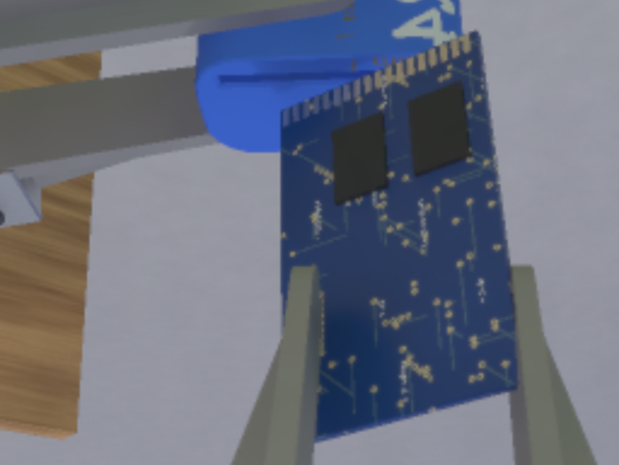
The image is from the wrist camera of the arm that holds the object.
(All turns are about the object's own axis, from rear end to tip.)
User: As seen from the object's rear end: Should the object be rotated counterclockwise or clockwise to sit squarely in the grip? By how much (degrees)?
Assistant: Clockwise, 27°

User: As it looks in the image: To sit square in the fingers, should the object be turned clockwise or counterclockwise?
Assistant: Clockwise

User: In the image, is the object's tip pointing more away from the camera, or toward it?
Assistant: Away

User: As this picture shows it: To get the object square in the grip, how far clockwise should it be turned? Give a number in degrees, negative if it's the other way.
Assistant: 27

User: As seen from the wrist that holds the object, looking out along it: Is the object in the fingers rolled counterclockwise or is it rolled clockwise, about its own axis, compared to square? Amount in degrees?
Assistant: Counterclockwise, 27°
